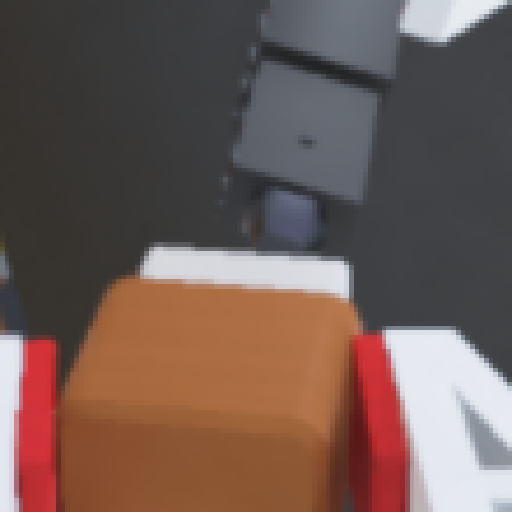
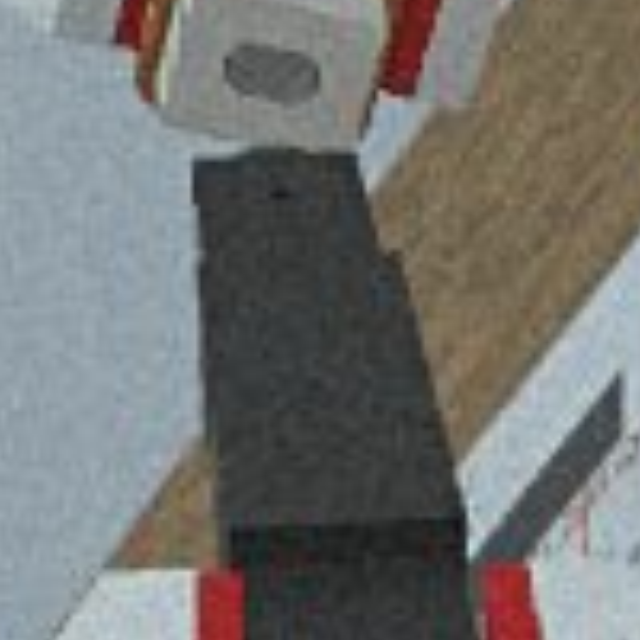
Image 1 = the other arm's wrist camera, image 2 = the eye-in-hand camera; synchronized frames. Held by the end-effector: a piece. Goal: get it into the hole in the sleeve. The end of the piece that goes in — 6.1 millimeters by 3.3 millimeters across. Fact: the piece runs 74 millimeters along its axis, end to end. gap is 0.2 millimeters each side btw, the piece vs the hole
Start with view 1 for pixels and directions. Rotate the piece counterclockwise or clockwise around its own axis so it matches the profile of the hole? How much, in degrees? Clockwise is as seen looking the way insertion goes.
clockwise, 16.3°
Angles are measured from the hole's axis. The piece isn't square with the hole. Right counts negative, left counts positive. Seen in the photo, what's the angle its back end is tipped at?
2.4°
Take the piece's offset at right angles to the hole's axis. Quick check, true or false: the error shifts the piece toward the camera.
False
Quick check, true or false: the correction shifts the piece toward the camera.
True
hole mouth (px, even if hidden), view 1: (248, 322)
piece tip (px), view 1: (279, 248)
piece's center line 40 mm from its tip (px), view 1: (326, 38)
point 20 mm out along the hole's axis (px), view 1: (289, 195)
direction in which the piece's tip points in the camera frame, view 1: [-0.17, 0.47, -0.87]
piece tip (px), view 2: (269, 159)
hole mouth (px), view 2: (271, 73)
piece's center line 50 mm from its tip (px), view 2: (334, 519)
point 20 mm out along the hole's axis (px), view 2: (279, 182)
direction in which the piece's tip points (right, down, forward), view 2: [-0.08, -0.45, 0.89]
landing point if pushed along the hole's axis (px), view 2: (264, 88)
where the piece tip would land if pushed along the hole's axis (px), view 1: (251, 336)
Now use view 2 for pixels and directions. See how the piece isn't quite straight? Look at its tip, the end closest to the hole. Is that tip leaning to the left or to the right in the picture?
Left
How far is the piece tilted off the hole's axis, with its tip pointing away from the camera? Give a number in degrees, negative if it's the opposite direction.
-0.4
